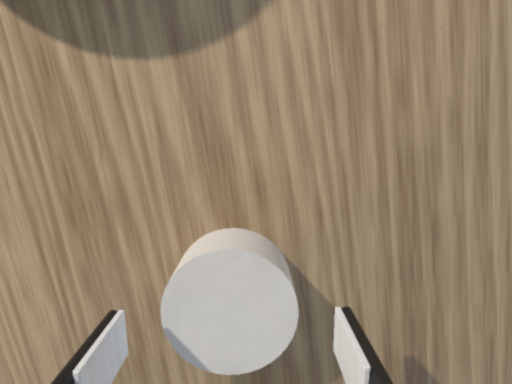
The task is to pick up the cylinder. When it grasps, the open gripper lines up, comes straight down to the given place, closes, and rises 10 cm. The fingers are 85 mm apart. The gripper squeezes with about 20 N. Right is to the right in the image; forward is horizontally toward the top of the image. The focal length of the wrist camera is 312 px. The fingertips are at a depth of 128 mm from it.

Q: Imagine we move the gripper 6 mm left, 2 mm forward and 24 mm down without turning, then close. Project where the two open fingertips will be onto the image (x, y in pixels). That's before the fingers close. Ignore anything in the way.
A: [134, 297] and [309, 295]

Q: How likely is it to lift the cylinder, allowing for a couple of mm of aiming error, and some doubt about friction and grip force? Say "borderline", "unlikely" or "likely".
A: likely

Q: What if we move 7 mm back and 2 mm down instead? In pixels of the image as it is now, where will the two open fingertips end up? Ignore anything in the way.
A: [129, 344] and [332, 340]
